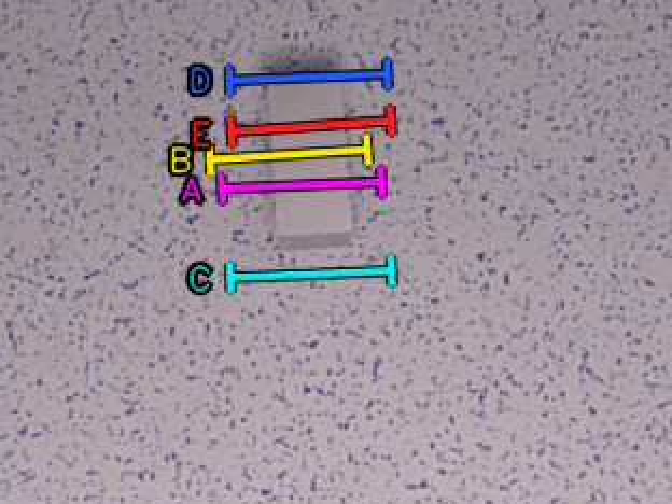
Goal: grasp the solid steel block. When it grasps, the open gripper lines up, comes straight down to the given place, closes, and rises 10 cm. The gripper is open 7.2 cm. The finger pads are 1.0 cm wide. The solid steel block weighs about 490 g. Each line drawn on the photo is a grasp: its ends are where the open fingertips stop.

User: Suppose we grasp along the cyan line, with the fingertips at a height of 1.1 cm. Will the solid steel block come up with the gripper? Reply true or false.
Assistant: false
